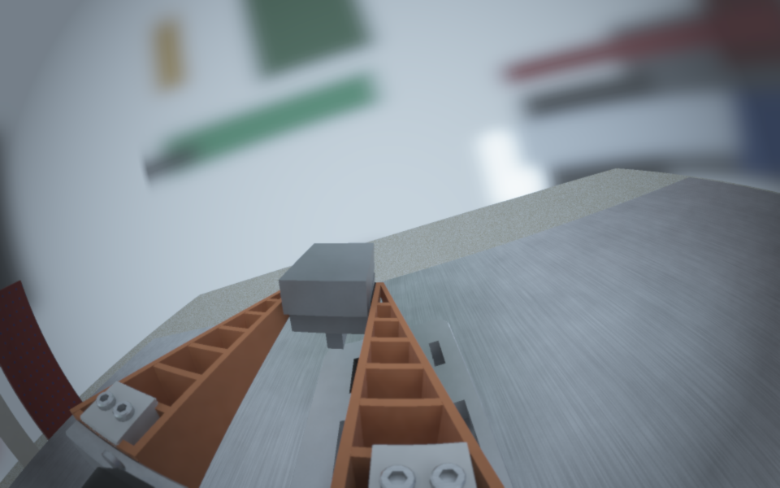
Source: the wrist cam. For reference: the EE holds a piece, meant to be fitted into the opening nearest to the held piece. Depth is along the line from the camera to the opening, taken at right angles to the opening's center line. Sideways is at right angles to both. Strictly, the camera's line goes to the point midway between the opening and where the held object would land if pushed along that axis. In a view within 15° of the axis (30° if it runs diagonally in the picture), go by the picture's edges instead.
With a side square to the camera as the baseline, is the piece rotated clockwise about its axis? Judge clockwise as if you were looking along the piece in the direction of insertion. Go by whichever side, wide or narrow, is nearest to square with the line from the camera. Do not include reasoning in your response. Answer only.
Yes
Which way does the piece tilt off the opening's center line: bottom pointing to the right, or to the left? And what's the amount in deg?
16 degrees left
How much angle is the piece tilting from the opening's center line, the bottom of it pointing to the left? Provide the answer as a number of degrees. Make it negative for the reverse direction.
16
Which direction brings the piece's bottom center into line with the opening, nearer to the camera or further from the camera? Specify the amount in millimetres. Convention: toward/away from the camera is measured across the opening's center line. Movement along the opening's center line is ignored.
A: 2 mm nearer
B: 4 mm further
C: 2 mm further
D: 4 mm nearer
D
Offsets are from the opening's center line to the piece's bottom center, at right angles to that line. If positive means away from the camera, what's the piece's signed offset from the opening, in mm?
+4 mm
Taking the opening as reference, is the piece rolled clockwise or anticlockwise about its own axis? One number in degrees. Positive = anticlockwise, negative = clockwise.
-1
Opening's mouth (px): [358, 373]
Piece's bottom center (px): [340, 333]
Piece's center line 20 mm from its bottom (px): [337, 299]
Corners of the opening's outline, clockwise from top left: [353, 358], [366, 355], [364, 390], [349, 393]
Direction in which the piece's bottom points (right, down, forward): [0.01, 0.97, 0.25]
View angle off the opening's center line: 54 degrees
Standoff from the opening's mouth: 26 mm
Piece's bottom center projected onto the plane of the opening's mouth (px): [357, 369]
